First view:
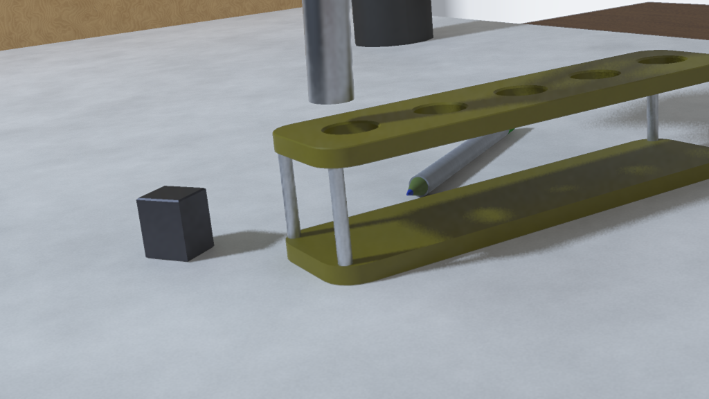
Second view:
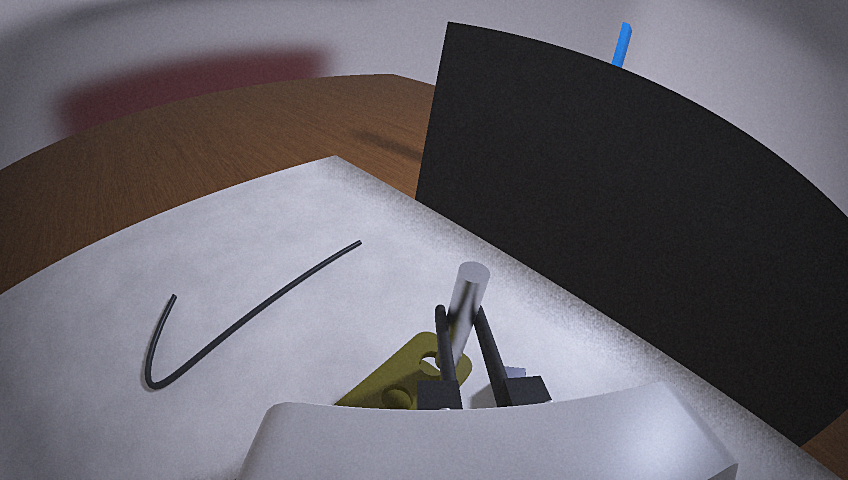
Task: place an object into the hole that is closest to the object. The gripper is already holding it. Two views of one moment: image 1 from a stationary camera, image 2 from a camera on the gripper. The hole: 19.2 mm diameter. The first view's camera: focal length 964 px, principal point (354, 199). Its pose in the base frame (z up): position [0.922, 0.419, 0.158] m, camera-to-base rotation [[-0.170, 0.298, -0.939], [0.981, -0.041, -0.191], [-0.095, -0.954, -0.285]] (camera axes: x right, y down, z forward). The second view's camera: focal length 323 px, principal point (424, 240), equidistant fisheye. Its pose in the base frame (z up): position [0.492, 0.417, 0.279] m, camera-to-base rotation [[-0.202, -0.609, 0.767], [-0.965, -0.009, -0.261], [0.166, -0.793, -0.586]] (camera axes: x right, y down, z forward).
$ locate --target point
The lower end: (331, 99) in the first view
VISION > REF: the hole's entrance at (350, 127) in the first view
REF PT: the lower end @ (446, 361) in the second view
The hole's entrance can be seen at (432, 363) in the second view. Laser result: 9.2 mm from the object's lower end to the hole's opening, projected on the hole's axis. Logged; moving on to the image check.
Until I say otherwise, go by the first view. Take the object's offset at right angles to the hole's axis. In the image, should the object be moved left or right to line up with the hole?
Right
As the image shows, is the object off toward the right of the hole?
No
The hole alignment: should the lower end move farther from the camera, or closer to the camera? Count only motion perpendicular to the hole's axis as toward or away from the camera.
Closer
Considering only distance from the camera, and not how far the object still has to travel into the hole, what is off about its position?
It is too far from the camera
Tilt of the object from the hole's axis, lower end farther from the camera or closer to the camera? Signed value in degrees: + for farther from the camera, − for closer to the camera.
1
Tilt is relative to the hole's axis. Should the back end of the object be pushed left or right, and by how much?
Left, 2°
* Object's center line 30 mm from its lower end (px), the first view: (326, 12)
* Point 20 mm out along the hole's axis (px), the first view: (345, 69)
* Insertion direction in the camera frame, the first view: [0.10, 0.95, 0.29]
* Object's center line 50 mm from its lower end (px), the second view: (461, 314)
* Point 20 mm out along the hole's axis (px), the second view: (438, 347)
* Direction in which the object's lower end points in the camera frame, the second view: [-0.12, 0.80, 0.59]
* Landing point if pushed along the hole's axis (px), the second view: (443, 368)
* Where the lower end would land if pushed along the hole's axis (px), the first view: (334, 125)
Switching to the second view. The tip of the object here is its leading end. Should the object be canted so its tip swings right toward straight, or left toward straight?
Left
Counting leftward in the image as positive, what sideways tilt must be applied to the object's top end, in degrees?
-3°
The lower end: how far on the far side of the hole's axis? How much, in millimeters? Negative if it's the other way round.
-0.6
